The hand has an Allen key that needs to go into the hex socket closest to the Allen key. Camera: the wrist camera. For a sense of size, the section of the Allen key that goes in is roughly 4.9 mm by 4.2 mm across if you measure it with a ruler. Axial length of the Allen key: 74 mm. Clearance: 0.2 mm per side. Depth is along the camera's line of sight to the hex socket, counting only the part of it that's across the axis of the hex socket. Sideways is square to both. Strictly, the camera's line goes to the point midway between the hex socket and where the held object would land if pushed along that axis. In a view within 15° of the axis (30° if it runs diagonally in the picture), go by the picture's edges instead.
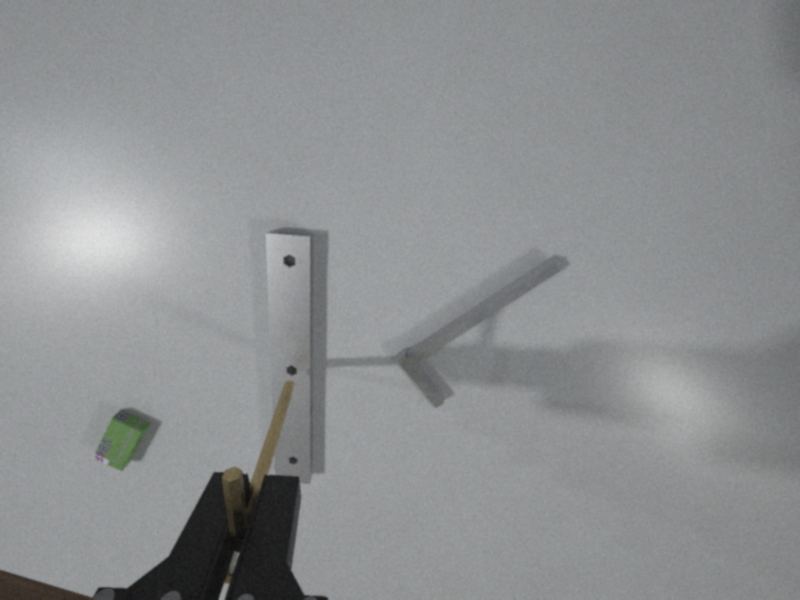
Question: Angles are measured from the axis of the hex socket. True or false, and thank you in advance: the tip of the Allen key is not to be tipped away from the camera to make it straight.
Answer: False
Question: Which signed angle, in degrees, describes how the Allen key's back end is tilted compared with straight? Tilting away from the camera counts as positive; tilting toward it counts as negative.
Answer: +3°
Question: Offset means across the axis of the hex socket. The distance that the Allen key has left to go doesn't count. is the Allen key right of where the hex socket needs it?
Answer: yes
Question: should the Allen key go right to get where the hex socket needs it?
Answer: no
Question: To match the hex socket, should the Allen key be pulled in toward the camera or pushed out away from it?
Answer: Pulled in
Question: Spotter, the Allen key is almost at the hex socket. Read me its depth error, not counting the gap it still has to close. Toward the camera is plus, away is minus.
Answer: -1 mm
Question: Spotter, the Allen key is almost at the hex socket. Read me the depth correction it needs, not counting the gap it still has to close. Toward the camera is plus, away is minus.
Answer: +1 mm
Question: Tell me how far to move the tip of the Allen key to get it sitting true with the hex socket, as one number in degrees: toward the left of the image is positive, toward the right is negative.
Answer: -5°
